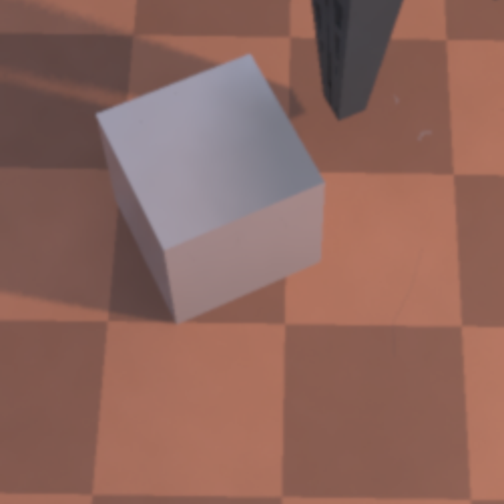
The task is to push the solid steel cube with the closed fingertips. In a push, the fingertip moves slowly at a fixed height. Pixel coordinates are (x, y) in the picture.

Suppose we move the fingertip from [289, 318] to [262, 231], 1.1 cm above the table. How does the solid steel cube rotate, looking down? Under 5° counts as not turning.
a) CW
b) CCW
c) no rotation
b
